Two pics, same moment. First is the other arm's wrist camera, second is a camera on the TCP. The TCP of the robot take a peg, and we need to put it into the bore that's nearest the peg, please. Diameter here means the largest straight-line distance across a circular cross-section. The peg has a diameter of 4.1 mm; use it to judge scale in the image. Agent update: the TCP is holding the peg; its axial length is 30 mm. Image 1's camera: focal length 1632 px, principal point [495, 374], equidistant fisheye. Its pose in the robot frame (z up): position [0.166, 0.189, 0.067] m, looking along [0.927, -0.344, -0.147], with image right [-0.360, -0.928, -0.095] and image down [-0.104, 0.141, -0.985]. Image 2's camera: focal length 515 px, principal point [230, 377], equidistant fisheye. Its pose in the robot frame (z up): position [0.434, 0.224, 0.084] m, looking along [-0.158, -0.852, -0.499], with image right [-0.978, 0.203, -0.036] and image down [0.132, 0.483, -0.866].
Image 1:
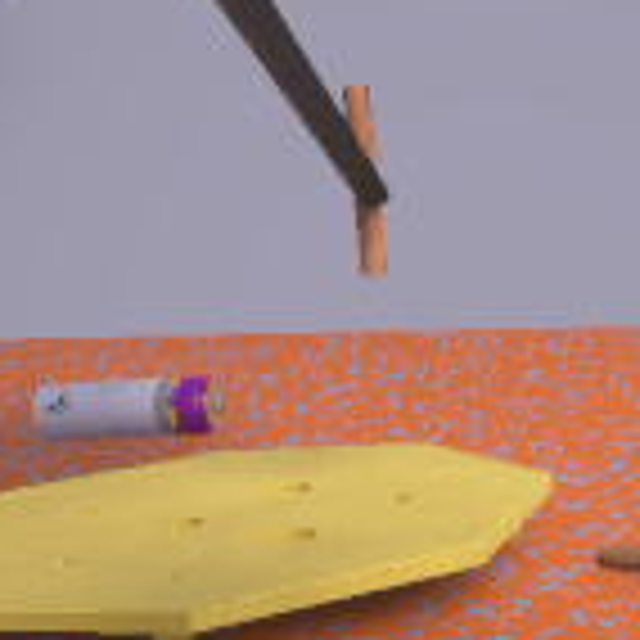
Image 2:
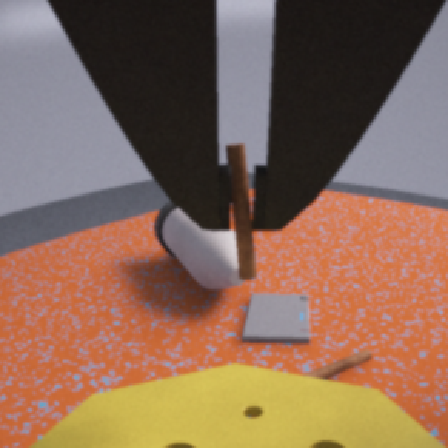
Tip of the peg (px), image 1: [375, 276]
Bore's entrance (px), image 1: [393, 498]
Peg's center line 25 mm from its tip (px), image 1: [358, 116]
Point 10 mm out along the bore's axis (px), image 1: [387, 437]
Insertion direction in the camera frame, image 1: [0.10, 0.98, 0.15]
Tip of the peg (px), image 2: [248, 277]
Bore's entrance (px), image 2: [252, 411]
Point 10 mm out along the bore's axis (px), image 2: [252, 377]
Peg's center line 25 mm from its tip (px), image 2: [237, 166]
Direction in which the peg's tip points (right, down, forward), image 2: [0.10, 0.86, 0.50]
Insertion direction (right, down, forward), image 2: [0.04, 0.87, 0.50]
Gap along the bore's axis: 35 mm
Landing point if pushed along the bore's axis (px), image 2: [250, 409]
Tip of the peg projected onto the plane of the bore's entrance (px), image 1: [399, 497]
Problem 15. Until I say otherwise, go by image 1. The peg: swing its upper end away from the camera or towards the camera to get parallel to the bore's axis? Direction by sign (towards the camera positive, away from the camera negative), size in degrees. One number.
4
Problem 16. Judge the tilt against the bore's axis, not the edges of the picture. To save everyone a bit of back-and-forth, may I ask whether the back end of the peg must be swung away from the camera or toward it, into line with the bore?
Toward
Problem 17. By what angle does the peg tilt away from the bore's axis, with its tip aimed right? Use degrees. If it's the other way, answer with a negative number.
0
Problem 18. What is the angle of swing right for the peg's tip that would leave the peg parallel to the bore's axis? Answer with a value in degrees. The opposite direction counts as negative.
0
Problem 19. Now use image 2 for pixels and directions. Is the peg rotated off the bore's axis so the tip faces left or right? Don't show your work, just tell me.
Right
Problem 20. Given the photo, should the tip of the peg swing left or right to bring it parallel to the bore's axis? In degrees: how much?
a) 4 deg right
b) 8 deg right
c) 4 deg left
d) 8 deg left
c
